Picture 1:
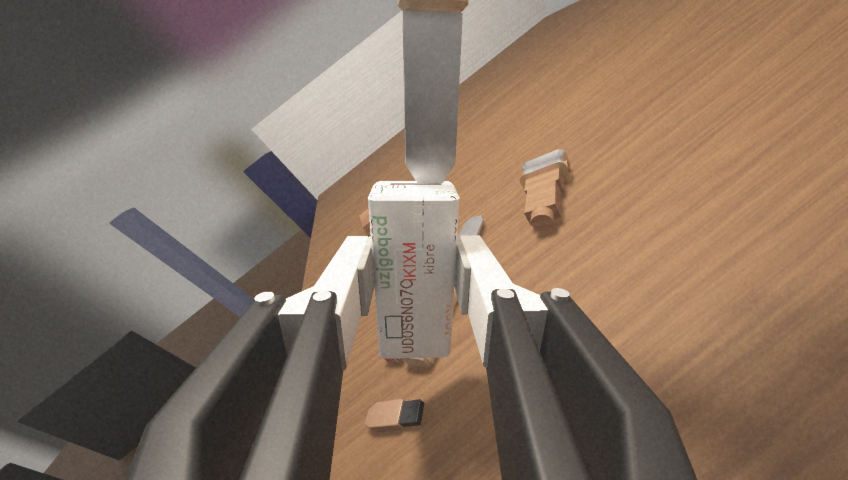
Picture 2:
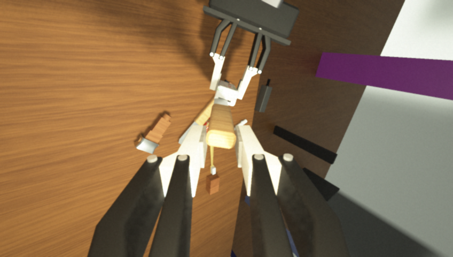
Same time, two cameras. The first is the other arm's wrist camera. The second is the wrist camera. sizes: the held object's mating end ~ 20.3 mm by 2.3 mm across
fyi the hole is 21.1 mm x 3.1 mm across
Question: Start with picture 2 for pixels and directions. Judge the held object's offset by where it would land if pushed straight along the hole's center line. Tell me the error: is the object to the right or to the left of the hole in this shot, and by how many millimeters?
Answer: To the left, 5.9 millimeters
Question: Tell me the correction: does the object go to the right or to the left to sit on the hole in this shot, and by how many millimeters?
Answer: To the right, 5.9 millimeters
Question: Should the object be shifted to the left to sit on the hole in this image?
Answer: No
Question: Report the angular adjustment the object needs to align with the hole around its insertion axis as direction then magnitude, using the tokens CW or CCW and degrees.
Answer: CW 7.7
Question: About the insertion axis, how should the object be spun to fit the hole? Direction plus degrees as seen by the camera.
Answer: CW 7.7°
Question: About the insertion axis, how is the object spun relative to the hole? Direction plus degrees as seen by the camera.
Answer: CCW 7.7°
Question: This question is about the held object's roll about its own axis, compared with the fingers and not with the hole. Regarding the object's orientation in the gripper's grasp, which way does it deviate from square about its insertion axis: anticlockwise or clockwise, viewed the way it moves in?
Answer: Clockwise
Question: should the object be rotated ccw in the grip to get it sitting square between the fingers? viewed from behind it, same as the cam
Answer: yes
